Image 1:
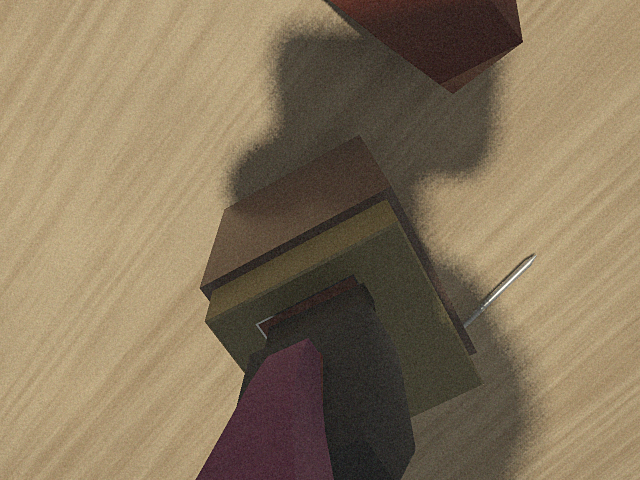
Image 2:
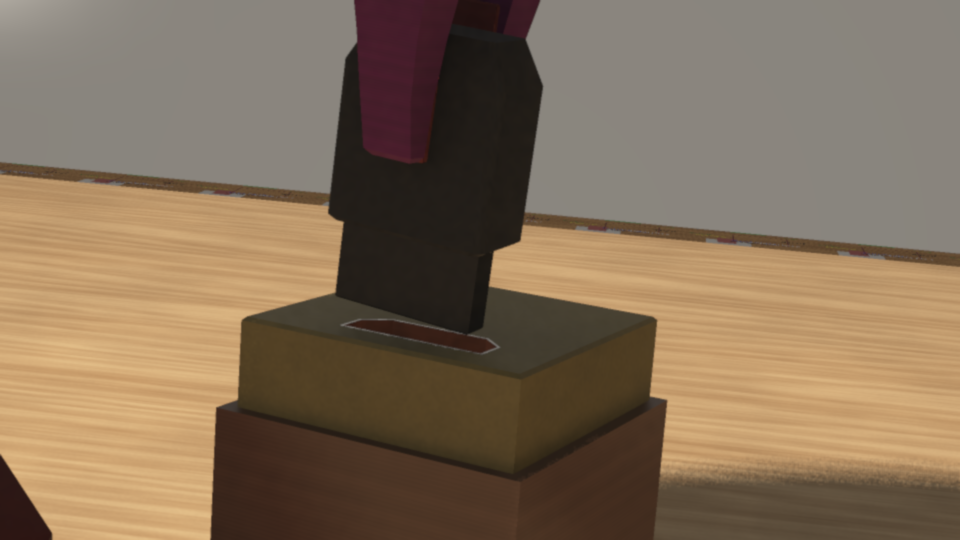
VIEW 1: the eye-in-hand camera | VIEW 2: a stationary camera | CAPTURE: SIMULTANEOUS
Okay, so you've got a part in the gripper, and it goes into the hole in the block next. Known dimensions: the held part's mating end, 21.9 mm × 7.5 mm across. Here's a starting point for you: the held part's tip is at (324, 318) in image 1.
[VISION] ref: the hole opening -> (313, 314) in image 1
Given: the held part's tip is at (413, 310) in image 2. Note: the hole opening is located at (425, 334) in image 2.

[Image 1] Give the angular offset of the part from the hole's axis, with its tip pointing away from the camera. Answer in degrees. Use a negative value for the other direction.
0
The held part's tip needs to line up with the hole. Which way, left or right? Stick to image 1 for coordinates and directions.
Left
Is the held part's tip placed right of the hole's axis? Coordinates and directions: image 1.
Yes
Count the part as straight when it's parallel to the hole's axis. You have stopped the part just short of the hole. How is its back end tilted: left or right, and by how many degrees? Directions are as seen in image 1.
Left, 5°
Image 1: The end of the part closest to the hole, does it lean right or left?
It leans right.
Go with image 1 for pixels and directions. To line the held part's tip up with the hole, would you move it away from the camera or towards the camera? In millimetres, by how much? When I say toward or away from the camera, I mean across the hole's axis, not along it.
Away, 0.8 mm
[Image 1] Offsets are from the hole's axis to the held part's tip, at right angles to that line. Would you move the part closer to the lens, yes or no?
No
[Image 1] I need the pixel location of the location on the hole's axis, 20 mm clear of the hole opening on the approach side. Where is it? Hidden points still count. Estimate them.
(319, 376)
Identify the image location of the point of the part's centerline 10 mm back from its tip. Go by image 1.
(323, 348)
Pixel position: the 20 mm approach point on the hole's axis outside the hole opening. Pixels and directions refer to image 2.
(434, 195)
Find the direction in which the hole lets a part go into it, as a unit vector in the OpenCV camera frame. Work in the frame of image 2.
[-0.07, 0.98, 0.20]
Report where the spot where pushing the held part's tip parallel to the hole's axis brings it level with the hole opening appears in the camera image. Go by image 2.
(411, 331)
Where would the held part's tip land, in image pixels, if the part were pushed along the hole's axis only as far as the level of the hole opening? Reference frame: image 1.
(323, 310)
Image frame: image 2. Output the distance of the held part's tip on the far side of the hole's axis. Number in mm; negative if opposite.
1.2
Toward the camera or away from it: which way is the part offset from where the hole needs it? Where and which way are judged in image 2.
Away
